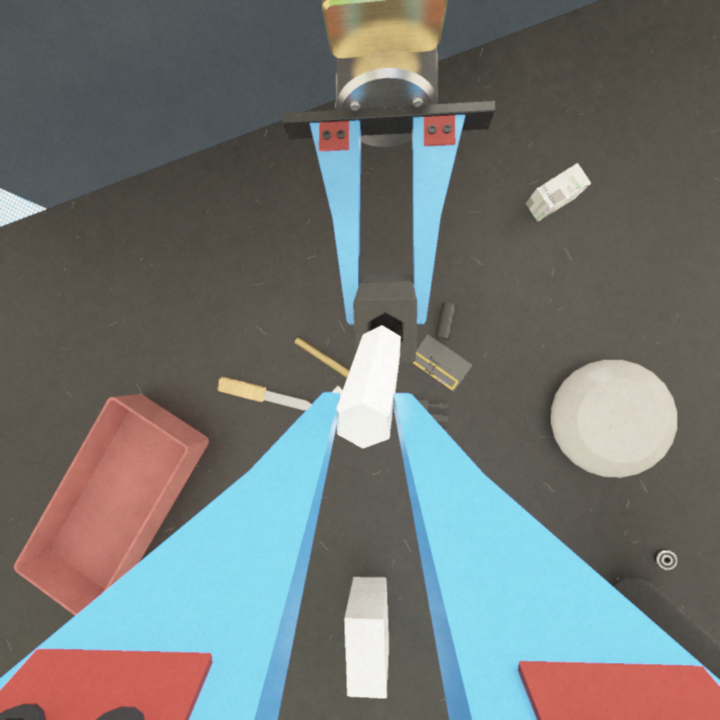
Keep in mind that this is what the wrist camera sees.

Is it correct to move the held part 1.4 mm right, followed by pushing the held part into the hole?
No. Tilt the held part's rear end 3.9 degrees right, pivoting on its tip. Roll it 2.2 degrees counterclockwise, as seen from its rear end. Then make that move, and guide it straight in.
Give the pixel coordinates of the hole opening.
[385, 332]
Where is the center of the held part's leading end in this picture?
[381, 344]
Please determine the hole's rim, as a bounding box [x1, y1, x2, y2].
[367, 313, 403, 349]
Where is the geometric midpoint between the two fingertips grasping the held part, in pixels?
[366, 397]
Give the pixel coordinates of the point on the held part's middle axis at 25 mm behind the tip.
[375, 371]
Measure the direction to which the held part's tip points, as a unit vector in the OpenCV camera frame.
[0.15, -0.44, 0.89]
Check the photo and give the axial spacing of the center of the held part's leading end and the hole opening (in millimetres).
14.8
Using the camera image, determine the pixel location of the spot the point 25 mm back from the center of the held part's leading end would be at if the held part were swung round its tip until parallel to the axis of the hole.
[379, 370]
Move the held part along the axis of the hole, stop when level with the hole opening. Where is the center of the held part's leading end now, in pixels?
[382, 332]
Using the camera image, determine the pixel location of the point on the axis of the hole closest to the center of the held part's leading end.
[384, 344]
